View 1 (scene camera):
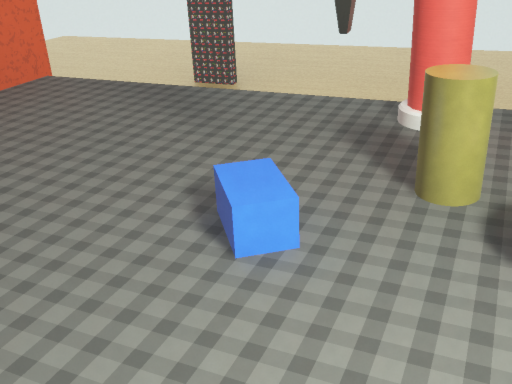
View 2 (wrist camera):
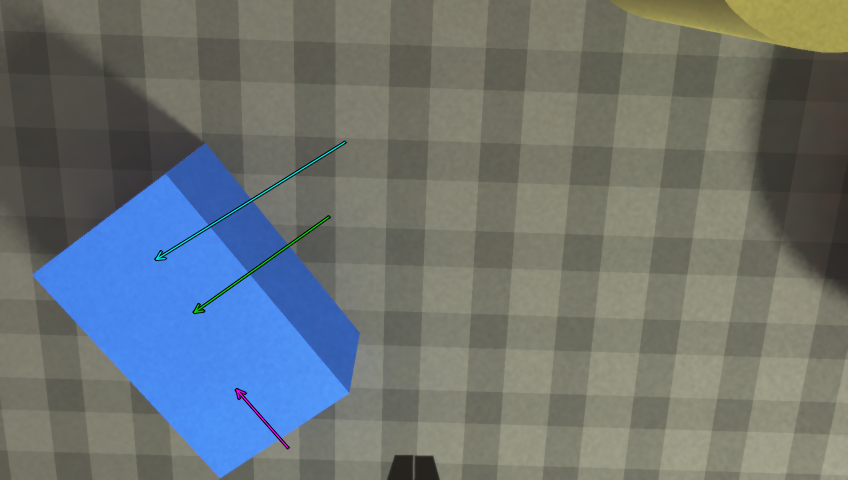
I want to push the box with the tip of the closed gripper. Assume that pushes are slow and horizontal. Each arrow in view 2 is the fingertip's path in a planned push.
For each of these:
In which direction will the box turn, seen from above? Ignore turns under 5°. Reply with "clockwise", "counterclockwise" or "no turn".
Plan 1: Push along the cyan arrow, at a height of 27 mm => counterclockwise
